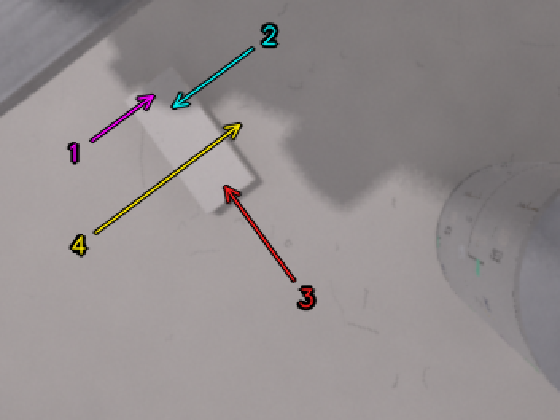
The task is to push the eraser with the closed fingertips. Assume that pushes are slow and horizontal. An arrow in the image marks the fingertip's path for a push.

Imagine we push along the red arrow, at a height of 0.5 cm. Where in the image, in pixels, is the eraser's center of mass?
(191, 140)

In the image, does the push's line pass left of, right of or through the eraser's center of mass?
Through it

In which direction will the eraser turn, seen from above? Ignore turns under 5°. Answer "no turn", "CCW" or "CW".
no turn
